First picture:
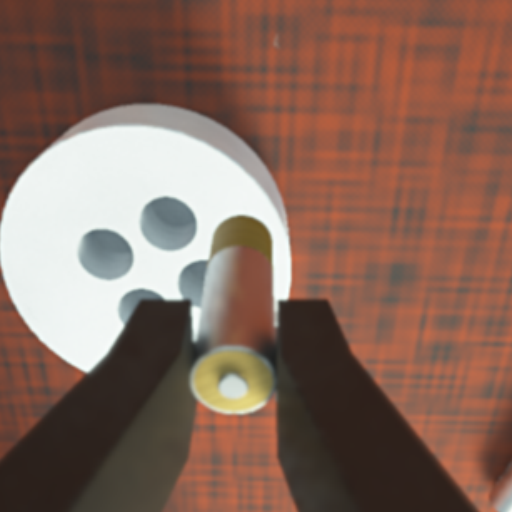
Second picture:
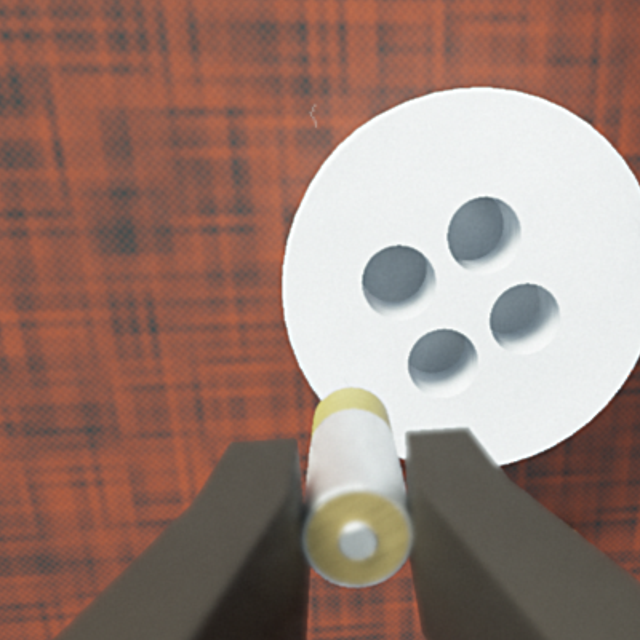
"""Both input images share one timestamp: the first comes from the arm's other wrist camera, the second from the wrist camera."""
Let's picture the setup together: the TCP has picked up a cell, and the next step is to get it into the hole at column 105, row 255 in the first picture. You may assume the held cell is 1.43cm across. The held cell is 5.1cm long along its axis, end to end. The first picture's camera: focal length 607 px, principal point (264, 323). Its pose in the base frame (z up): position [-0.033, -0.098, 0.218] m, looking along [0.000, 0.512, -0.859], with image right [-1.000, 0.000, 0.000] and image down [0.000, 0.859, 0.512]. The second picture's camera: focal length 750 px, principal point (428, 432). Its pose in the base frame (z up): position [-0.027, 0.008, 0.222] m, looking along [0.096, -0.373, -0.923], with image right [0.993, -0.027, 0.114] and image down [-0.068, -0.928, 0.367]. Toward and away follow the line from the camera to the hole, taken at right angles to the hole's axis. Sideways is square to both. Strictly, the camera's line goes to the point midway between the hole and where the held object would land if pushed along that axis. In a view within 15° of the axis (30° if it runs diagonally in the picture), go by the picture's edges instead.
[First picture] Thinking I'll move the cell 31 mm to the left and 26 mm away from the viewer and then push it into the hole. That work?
Not yet. Tilt the cell's rear end 3 deg toward the viewer, pivoting on its tip. Then make that move, and guide it straight in.
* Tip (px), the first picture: (242, 242)
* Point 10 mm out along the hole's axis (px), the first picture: (96, 271)
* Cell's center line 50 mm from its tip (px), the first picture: (233, 382)
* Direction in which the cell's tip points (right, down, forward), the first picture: [0.00, -0.57, 0.82]
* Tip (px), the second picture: (351, 422)
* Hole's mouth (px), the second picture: (524, 319)
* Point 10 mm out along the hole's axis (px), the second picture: (536, 330)
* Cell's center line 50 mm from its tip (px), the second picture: (357, 539)
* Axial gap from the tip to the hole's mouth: 21 mm
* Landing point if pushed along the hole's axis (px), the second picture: (349, 387)
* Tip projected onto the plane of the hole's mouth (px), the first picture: (244, 209)
